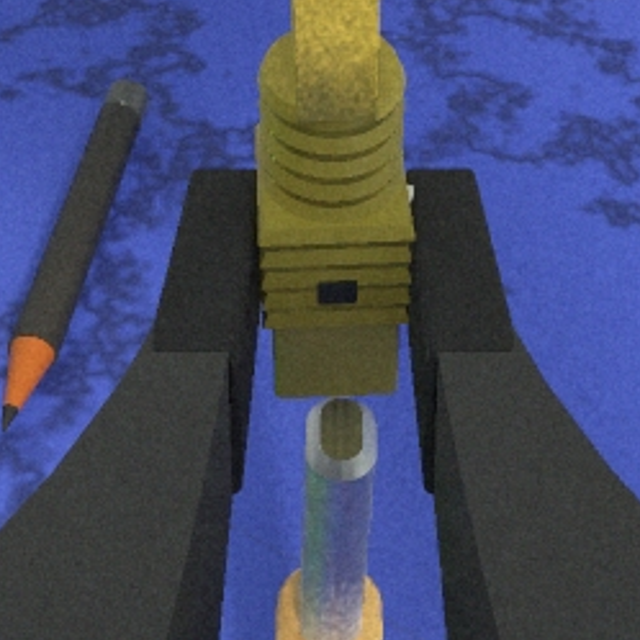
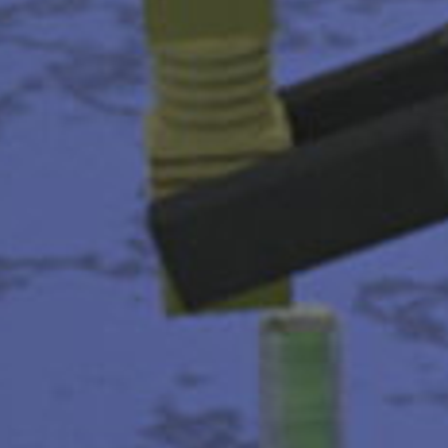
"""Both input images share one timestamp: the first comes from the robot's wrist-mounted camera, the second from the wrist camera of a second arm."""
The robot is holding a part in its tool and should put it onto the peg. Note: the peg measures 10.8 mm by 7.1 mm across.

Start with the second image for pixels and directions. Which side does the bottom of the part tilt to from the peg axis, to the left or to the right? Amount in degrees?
Right, 1 degree

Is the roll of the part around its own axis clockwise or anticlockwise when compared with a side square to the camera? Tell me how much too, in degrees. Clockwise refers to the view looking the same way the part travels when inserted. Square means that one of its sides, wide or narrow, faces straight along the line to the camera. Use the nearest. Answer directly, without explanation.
Anticlockwise, 2 degrees

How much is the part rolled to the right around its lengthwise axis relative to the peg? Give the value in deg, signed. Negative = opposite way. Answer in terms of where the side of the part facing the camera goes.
4

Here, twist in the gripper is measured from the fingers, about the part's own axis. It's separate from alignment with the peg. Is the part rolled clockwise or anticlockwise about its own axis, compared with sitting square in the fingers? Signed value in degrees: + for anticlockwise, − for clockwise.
3

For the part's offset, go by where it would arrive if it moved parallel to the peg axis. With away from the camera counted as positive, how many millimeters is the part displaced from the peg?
-1 mm

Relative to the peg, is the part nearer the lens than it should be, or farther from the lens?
Nearer

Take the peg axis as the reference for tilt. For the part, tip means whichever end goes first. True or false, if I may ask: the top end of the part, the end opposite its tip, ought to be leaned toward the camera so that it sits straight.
False
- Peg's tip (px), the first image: [341, 428]
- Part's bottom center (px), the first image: [331, 339]
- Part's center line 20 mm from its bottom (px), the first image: [331, 191]
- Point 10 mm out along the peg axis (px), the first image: [345, 360]
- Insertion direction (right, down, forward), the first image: [-0.04, 0.75, 0.66]
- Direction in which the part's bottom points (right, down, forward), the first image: [0.00, 0.76, 0.65]
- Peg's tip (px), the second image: [299, 310]
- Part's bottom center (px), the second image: [225, 293]
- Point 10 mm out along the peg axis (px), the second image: [296, 235]
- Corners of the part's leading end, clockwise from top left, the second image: [159, 277], [286, 267], [294, 309], [162, 320]
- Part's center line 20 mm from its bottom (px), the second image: [216, 142]
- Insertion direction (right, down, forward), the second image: [0.02, 0.94, 0.34]
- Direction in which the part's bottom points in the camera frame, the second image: [0.03, 0.93, 0.37]
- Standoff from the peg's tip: 3 mm
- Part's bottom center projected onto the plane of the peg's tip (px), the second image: [227, 317]
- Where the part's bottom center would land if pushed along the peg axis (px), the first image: [330, 361]

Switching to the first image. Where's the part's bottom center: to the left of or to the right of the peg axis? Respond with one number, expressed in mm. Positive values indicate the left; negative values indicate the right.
1
